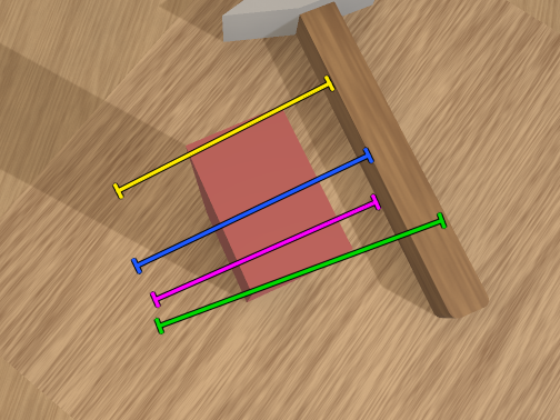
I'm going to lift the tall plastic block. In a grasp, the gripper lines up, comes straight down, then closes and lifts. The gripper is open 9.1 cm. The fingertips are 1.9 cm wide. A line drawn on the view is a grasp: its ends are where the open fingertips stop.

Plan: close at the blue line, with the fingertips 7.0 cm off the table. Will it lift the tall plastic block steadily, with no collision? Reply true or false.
true
